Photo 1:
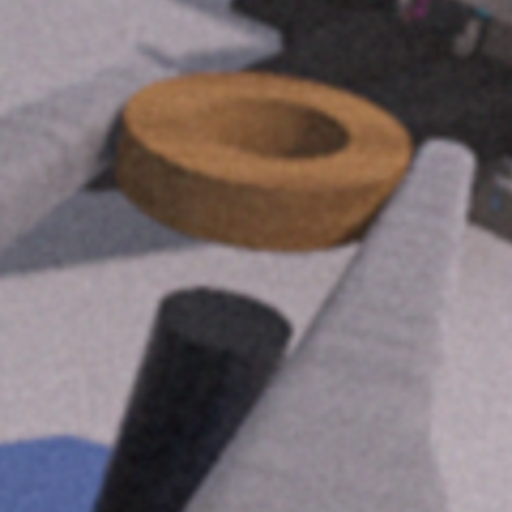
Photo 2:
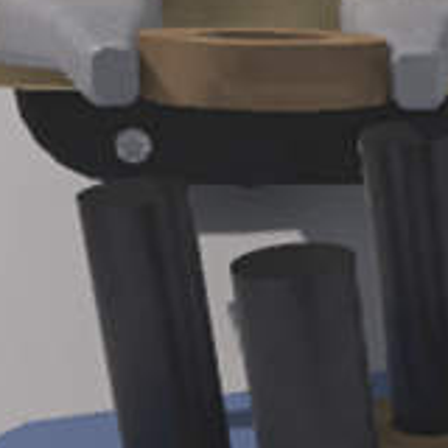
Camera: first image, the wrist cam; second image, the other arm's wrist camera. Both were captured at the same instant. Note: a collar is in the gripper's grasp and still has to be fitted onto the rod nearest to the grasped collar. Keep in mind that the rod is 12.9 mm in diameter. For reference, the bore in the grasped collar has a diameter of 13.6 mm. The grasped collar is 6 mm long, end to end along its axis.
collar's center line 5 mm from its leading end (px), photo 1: (271,139)
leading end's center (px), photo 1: (262,188)
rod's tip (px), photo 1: (227,318)
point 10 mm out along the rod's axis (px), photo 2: (280,166)
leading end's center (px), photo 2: (267,98)

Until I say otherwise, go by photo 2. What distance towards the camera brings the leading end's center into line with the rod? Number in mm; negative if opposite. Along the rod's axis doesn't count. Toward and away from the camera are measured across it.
5.2
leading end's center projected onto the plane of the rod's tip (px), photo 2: (287,246)

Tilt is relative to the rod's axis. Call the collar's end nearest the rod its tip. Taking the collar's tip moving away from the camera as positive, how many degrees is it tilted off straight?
-7°

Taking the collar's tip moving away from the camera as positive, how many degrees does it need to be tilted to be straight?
7°
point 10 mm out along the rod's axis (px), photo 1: (257,227)
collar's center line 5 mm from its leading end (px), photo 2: (265,48)
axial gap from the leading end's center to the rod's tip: 15.9 mm
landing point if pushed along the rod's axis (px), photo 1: (211,340)
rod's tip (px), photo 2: (293,260)

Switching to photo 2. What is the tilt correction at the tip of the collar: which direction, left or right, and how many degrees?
Right, 6°

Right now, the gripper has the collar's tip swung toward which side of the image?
Left

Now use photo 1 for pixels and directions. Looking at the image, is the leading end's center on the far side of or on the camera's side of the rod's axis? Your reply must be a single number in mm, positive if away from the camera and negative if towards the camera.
-5.2

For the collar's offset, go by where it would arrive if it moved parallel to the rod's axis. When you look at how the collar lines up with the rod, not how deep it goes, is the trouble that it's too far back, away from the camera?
No
